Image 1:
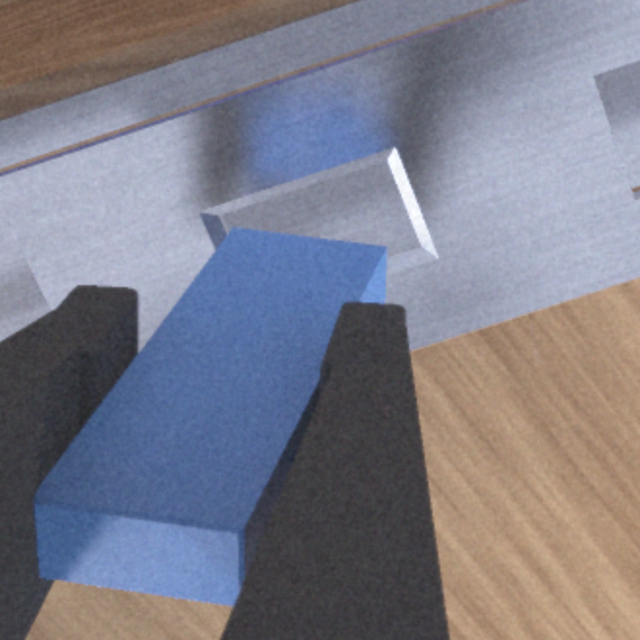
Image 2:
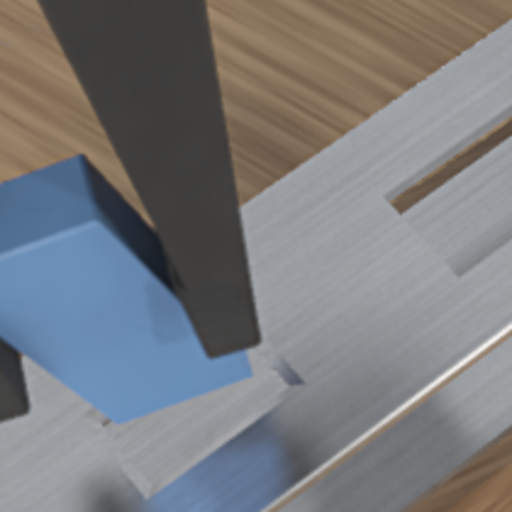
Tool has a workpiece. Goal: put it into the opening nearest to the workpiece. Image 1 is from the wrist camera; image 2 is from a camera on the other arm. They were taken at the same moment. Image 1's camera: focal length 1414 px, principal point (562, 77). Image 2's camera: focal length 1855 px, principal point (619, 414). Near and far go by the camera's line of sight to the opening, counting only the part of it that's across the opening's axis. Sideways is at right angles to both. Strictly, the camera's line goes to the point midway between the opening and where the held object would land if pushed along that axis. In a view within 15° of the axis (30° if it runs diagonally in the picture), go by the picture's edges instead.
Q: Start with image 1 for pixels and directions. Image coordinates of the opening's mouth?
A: (319, 235)
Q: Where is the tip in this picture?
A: (310, 267)
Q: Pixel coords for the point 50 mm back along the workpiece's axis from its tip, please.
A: (149, 535)
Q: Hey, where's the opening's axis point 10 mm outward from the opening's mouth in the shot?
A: (310, 268)
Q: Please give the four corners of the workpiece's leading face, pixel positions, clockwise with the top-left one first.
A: (237, 229), (384, 247), (382, 304), (238, 286)
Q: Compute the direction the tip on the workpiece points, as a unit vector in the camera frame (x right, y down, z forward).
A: [0.12, -0.35, 0.93]
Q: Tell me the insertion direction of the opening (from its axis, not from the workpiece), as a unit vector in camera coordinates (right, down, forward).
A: [-0.05, -0.29, 0.96]
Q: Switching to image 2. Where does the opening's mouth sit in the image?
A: (192, 399)
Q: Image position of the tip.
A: (178, 372)
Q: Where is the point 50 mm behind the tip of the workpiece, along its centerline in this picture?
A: (16, 226)
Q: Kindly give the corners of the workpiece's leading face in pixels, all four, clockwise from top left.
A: (107, 368), (235, 322), (250, 375), (121, 422)
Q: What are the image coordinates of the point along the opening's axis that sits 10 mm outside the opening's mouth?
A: (177, 368)
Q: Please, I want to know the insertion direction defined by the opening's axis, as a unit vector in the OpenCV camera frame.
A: [-0.01, 0.41, 0.91]
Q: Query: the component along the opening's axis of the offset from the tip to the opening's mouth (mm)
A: 9 mm
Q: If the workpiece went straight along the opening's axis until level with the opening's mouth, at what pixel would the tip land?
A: (192, 401)
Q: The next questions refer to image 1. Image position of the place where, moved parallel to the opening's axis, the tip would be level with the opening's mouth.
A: (319, 236)
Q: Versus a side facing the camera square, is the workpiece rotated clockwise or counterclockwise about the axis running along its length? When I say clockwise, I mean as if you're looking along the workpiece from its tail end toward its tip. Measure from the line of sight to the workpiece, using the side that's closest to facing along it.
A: Counterclockwise
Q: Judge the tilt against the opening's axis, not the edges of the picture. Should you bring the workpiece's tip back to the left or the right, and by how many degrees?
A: The left, 8°
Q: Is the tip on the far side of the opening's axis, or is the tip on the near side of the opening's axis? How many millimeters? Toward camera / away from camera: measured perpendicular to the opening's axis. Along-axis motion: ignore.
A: 0 mm
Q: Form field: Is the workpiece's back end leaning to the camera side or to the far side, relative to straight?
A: The back end leans 7° to the far side.
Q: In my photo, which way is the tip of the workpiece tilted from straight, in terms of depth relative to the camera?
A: Toward the camera
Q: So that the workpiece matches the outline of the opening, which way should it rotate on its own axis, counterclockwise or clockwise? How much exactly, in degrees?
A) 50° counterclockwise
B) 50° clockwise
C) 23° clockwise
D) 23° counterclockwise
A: D
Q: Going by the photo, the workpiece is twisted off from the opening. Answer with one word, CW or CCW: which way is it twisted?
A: CW
